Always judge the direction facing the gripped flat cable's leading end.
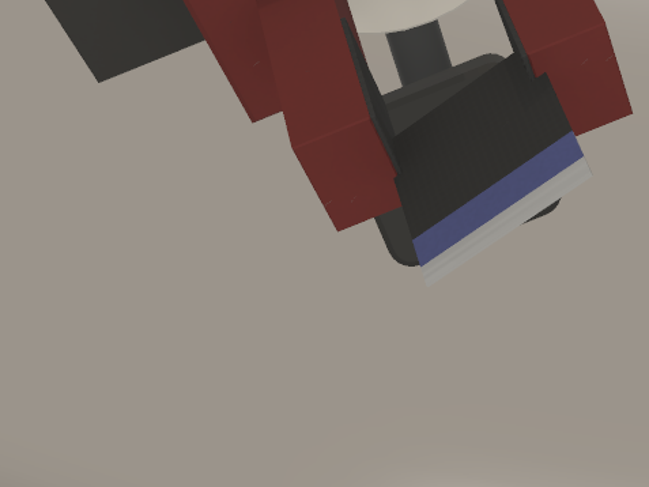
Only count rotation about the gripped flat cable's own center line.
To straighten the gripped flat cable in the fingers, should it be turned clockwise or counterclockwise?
clockwise
